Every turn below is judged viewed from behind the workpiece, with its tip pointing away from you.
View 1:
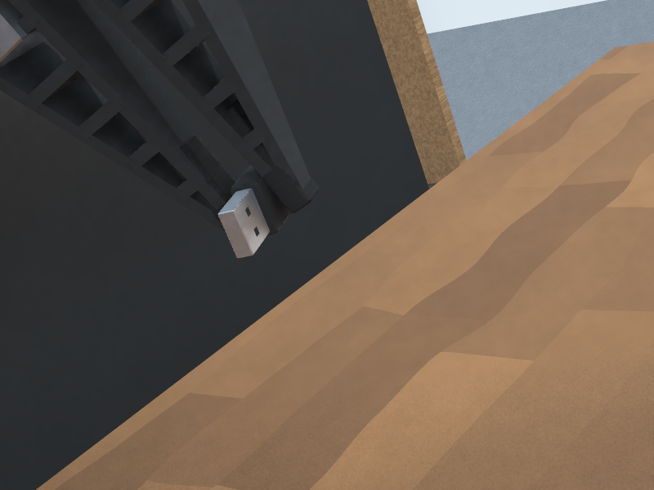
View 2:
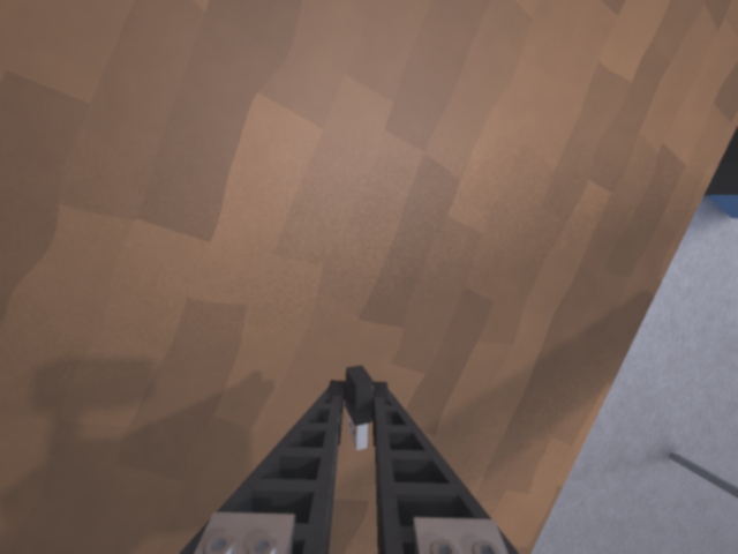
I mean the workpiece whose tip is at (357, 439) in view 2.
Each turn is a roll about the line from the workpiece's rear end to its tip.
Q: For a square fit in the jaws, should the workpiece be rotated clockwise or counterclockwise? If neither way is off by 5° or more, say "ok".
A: clockwise
